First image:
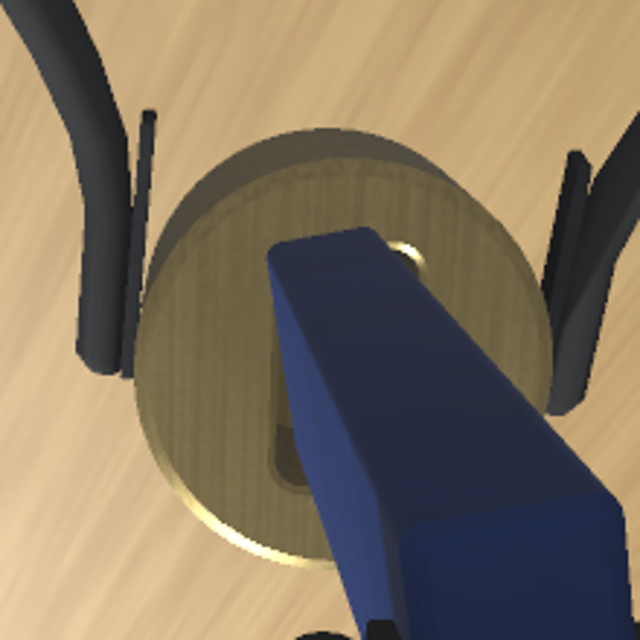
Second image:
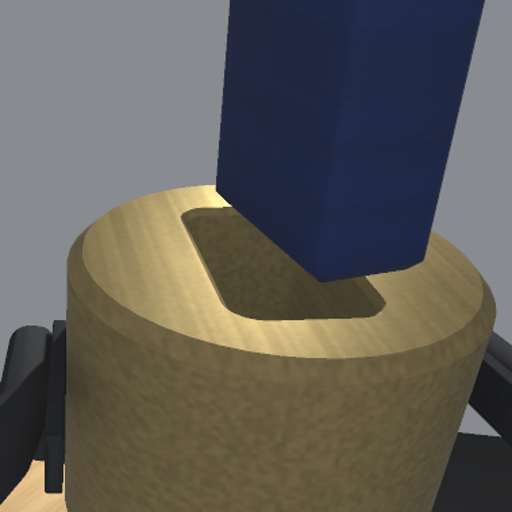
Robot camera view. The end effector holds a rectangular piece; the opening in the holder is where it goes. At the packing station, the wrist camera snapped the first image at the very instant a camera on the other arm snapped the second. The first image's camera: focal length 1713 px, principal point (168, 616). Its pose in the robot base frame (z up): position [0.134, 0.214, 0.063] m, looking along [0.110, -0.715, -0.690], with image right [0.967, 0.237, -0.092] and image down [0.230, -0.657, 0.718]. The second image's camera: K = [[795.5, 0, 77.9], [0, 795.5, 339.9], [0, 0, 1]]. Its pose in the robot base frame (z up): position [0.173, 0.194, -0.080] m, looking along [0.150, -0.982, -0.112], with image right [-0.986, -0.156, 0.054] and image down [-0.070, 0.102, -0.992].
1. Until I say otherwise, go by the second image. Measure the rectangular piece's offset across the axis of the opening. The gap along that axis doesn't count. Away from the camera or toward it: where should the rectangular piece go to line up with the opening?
Away from it

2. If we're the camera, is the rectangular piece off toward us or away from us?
toward us

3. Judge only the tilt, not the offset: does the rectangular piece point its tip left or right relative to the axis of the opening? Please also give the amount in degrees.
right, 2°

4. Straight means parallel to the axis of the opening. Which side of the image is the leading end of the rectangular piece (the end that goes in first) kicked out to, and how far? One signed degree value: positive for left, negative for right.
-2°

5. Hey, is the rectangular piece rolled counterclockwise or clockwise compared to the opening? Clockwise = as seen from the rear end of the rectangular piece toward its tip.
counterclockwise

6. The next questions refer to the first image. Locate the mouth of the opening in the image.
(346, 372)

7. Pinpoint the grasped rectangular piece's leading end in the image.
(335, 342)

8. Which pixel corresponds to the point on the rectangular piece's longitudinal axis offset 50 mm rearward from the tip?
(410, 483)

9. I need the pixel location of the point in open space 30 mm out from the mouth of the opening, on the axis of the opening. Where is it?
(374, 449)

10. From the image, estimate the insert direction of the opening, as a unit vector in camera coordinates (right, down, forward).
[0.02, -0.36, 0.93]

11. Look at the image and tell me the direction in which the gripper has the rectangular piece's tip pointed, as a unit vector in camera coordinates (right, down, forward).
[-0.02, -0.36, 0.93]

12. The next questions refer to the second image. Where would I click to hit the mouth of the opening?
(272, 255)

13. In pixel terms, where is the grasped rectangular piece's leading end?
(308, 231)

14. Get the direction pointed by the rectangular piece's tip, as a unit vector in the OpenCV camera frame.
[0.02, 0.85, 0.53]

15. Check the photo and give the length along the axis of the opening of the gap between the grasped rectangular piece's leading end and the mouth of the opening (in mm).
4 mm

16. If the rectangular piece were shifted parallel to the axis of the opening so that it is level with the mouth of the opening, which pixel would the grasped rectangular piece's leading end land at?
(300, 272)

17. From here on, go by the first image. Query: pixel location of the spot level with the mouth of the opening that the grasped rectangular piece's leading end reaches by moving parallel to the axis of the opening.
(332, 333)
